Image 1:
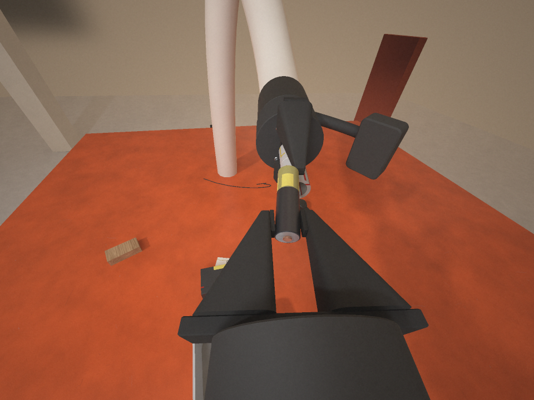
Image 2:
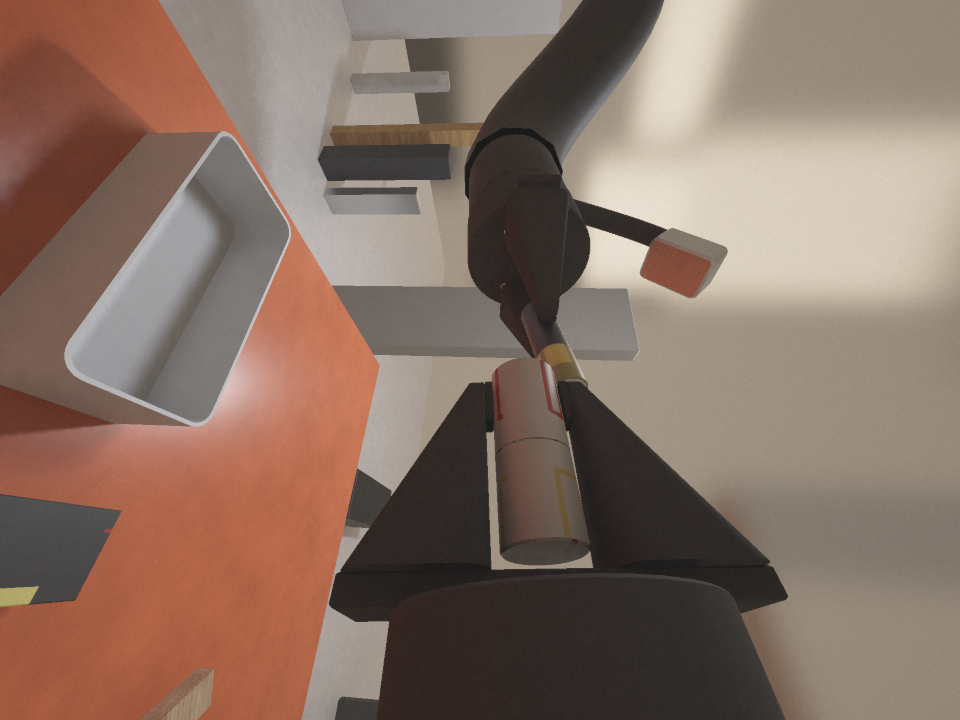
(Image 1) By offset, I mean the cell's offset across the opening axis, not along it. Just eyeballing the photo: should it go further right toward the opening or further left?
It should go further right.
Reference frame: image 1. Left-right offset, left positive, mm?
4.1 mm
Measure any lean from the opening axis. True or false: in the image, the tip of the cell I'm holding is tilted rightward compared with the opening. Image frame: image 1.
True
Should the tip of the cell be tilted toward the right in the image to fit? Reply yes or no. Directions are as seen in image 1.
no
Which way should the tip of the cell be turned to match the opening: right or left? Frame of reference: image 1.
Left
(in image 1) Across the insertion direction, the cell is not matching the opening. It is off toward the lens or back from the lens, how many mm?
Toward the lens, 19.1 mm.
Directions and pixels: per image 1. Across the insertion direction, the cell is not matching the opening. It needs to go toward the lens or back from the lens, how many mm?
Back from the lens, 19.1 mm.
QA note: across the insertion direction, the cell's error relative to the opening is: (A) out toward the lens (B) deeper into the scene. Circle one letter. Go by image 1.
A
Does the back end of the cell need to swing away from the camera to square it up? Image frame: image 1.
No
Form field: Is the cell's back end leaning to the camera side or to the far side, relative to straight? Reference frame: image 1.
The back end leans 4.6° to the far side.
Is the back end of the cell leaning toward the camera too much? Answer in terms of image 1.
No
